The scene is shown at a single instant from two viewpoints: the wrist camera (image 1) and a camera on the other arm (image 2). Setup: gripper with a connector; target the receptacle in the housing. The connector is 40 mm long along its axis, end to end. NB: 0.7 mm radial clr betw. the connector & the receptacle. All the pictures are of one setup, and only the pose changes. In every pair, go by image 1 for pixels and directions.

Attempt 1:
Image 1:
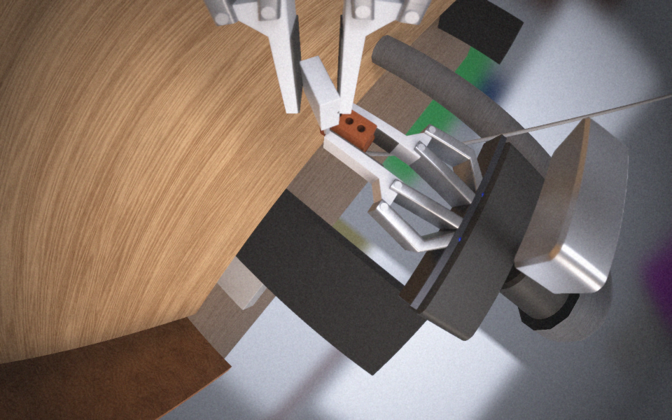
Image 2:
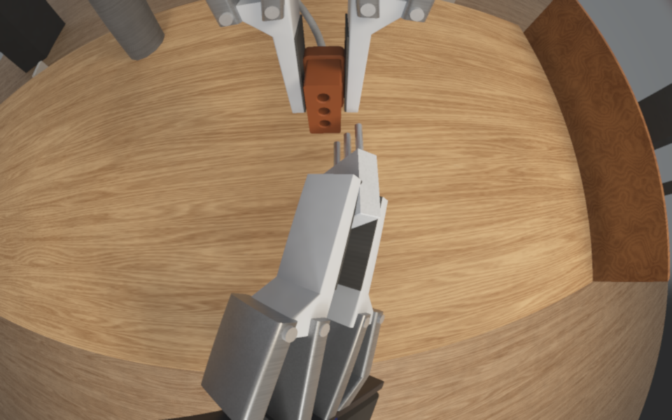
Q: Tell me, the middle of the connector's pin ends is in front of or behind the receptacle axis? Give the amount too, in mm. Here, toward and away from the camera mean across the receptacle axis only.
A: 2 mm in front
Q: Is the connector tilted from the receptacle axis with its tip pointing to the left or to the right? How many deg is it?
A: 0°
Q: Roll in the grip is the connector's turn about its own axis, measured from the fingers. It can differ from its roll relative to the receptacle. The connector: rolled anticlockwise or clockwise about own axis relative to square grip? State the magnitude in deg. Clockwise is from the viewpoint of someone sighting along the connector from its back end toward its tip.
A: 23° anticlockwise
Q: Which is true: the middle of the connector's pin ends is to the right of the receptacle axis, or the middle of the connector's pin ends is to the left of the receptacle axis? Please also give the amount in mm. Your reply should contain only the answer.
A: 16 mm left
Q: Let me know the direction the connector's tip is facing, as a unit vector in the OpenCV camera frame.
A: [-0.03, 0.10, 0.99]

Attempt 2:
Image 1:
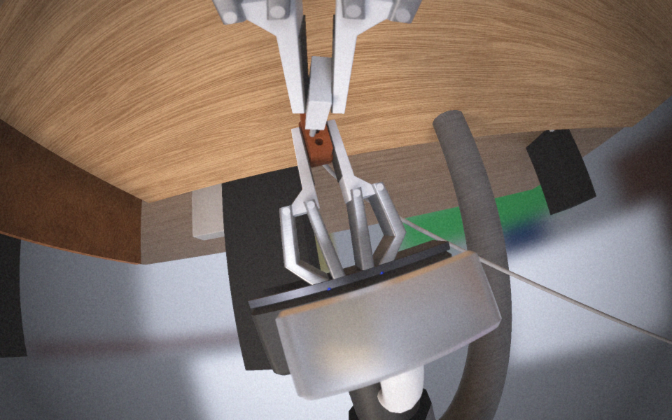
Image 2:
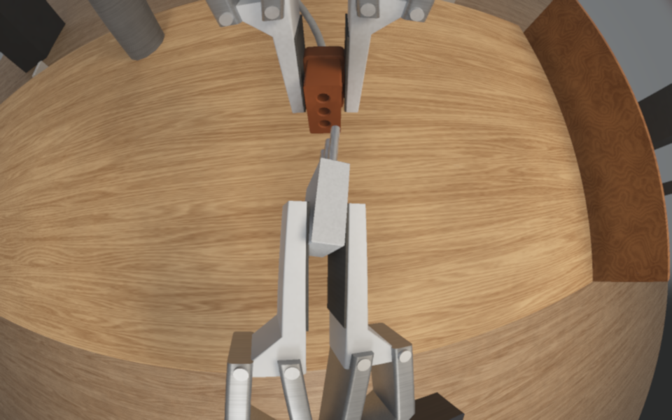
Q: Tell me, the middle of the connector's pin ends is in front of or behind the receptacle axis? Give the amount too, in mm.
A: 2 mm in front
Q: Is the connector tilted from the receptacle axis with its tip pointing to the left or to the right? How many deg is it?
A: 4° left
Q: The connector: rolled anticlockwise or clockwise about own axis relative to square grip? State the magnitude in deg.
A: 0°
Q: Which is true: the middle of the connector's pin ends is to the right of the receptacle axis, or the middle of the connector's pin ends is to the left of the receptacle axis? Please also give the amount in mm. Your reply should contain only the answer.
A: 2 mm left
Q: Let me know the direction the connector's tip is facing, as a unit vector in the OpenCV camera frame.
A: [-0.17, 0.14, 0.98]

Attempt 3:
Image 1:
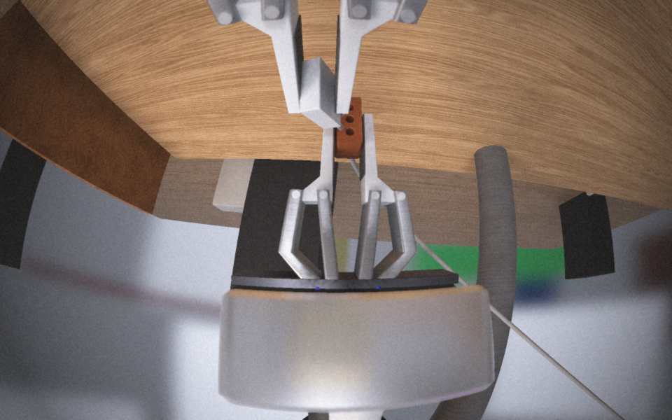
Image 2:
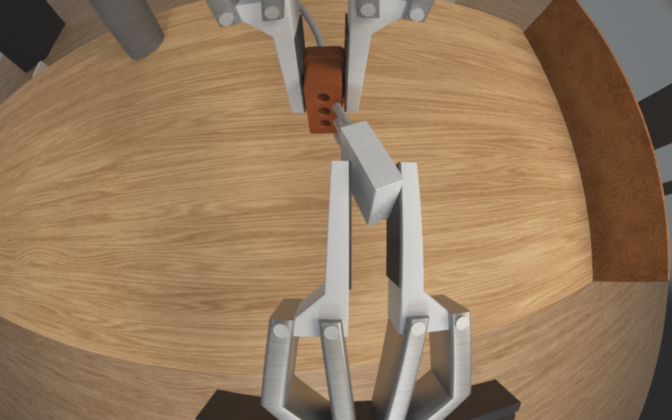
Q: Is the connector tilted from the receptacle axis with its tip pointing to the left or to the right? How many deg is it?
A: 21° right
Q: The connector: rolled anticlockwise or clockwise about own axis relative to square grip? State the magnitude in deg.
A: 1° anticlockwise
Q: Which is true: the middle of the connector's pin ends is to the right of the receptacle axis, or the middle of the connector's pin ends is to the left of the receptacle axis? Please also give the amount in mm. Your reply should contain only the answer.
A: 5 mm left
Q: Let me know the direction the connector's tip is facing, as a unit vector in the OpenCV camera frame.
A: [0.34, 0.00, 0.94]

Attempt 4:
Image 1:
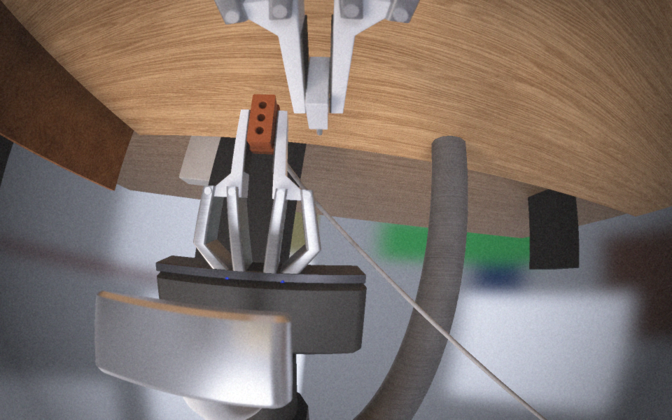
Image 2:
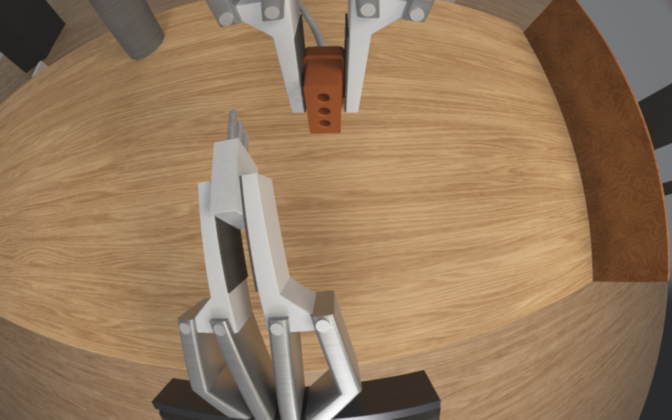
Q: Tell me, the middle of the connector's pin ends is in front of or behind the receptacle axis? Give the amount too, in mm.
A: 6 mm in front
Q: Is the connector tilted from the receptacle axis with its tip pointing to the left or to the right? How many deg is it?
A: 6° right
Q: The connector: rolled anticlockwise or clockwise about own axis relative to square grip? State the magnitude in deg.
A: 2° clockwise
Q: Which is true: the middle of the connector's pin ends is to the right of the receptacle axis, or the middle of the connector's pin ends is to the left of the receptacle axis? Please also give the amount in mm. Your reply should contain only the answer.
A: 33 mm right
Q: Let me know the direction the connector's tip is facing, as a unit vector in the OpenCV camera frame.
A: [-0.03, 0.10, 0.99]

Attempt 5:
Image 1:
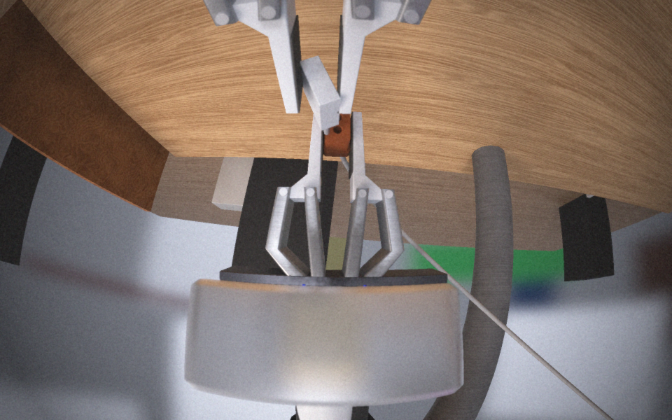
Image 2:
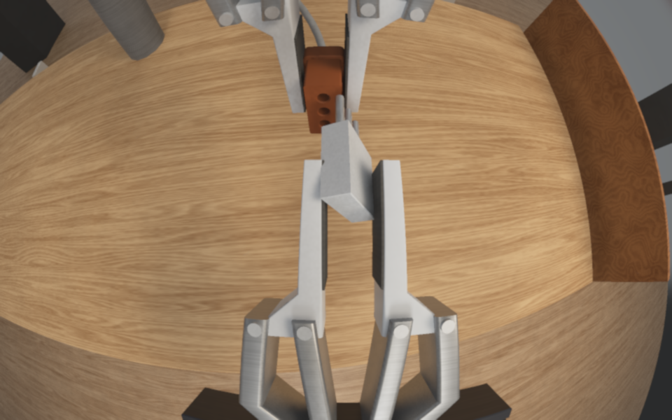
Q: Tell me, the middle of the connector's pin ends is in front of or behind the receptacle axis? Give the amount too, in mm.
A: 4 mm in front
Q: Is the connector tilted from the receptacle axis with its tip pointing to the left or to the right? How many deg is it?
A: 0°
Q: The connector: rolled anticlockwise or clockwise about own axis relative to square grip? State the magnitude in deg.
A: 23° anticlockwise
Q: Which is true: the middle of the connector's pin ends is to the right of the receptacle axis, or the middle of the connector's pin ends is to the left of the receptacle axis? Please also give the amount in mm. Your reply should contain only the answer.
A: 9 mm left
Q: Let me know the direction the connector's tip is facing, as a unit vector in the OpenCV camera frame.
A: [-0.02, 0.11, 0.99]
